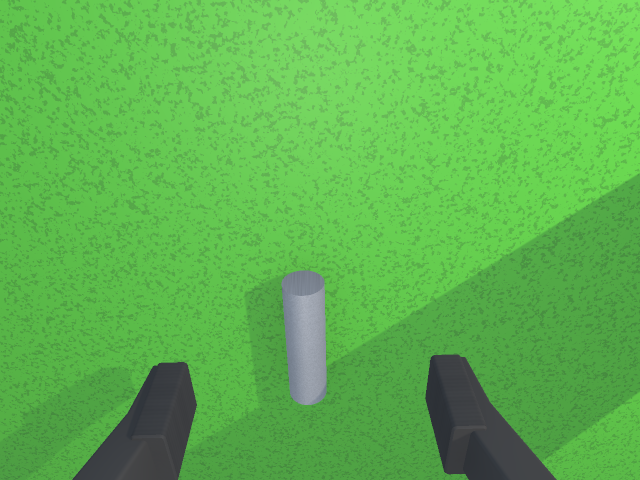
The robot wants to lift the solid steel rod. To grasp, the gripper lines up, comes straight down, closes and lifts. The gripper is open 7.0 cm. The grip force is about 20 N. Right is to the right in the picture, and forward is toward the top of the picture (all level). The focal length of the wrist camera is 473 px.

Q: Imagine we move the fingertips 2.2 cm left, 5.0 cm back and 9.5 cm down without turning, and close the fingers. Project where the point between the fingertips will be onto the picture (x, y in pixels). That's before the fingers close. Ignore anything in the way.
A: (270, 308)

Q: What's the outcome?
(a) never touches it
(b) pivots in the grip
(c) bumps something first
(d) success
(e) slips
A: d

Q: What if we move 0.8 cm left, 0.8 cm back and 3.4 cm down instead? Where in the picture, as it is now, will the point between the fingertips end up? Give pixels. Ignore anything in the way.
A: (287, 323)

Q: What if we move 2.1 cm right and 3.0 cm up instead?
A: (396, 475)

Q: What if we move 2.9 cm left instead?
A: (213, 382)

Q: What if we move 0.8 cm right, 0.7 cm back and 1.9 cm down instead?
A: (334, 351)
